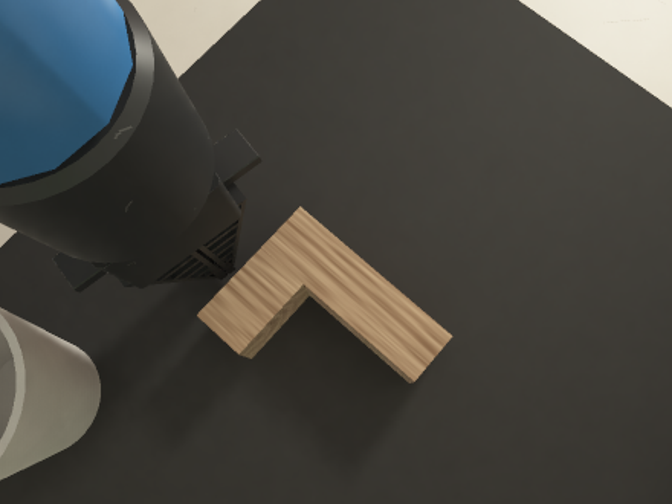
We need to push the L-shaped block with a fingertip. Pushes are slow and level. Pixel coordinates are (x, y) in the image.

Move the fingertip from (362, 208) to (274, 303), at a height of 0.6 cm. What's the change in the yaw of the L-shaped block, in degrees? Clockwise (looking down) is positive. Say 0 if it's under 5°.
-45
